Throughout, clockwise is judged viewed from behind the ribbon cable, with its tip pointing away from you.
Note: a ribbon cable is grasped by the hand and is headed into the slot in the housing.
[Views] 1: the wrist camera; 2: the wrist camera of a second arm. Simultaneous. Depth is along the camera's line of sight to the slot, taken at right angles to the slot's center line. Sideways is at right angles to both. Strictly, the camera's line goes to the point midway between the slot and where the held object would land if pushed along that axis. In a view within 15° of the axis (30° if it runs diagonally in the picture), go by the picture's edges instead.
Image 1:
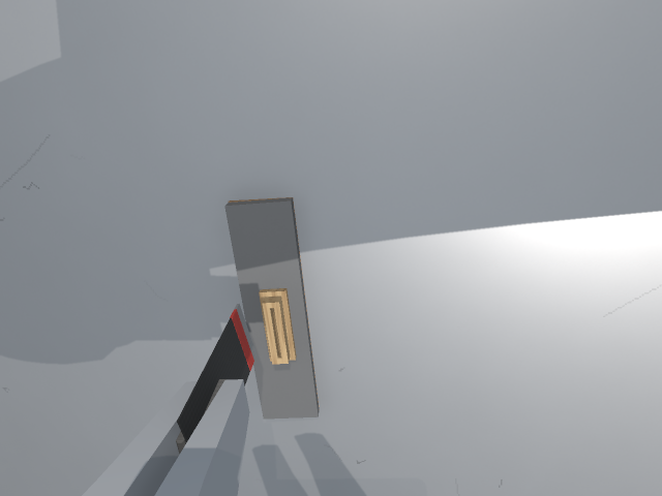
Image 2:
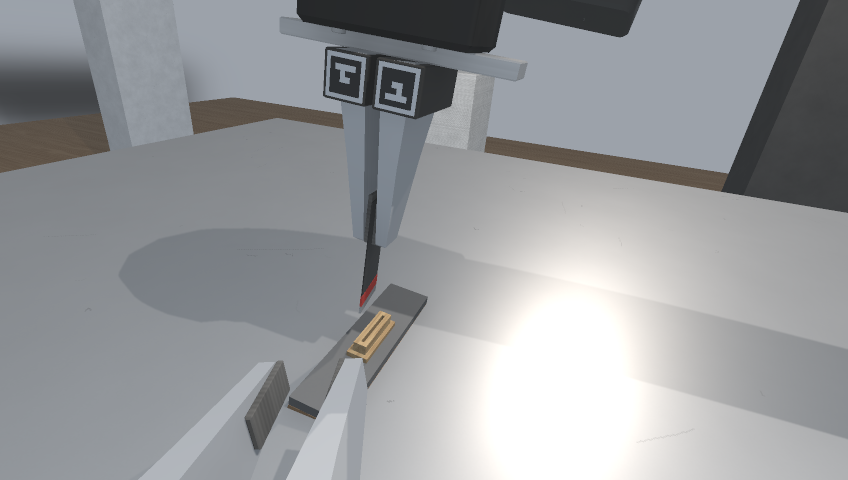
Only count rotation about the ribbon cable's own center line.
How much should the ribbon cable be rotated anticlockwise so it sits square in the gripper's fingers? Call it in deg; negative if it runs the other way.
-8
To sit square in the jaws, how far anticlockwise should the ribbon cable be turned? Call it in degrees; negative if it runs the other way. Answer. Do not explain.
-8
